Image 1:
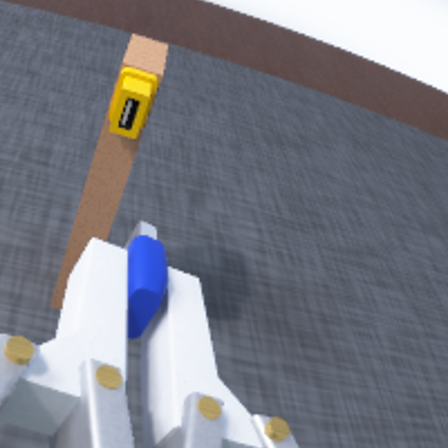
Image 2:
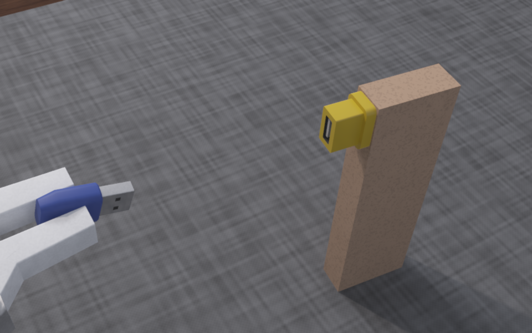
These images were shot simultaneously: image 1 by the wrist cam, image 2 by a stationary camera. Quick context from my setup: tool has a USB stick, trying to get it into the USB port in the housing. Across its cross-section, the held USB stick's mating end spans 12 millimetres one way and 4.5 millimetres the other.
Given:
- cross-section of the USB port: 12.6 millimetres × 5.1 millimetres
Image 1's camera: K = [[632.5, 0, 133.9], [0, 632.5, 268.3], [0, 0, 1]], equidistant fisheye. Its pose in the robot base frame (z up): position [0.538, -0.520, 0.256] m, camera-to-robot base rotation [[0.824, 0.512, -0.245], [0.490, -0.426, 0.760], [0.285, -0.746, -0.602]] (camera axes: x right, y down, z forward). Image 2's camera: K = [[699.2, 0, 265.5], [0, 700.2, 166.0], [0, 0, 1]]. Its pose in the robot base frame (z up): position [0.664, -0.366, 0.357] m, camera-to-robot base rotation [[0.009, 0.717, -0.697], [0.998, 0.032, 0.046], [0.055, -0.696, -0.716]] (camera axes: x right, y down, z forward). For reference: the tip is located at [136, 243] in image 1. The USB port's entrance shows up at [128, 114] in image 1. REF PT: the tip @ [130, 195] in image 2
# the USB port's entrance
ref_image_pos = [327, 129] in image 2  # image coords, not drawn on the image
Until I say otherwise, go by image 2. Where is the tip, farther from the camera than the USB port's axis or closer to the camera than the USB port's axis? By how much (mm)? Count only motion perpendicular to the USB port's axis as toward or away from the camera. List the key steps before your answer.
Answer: Image 2: tip at [130, 195], USB port at [327, 129]
Image 1: tip at [136, 243], USB port at [128, 114]
Let g be the gap along the axis, d the offset away from image 2's camera, and s the offset downward in image 2
s ≈ 2.5 mm
In image 2 it looks 73.4 mm out along the axis: 0.9 g + 0.43 d = 73.4
In image 1 it looks 9.7 mm across the axis (right is positive): -0.7 d + 0.71 s = 9.7
Solving: g = 87.0 mm, d = -11.3 mm
So: 11.3 mm closer
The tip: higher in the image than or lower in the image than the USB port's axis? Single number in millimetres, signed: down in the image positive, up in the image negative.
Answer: 2.5
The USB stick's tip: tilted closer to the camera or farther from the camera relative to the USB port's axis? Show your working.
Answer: If it were straight, the USB stick would be seen about 82° from end-on
It's seen about 72° from end-on
Its back end leans 82 - 72 = 10° closer to the camera, so its tip points farther from the camera
So: Farther
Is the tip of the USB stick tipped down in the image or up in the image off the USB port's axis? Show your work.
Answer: Tip at [130, 195]
30 mm back along its center line: [44, 212]
If it were straight, that would be at [45, 220]
The difference has a component of 8.4 px up in the image
At about 2.97 px/mm, that's 8.4 / 2.97 = 2.8 mm
Its back end leans asin(2.8 / 30) = 5° that way, so its tip points down in the image
So: Down
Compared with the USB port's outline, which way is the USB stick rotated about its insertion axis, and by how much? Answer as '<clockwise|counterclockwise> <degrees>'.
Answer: clockwise 10
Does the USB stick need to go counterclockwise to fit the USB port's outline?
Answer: Yes
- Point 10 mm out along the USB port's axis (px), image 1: [125, 125]
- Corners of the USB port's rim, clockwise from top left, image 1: [127, 96], [140, 101], [130, 131], [117, 126]
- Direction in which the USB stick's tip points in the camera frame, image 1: [0.00, -0.46, 0.89]
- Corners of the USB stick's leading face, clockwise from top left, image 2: [130, 180], [135, 190], [129, 210], [125, 200]
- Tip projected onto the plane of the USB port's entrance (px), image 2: [340, 132]
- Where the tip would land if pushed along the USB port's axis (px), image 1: [159, 106]
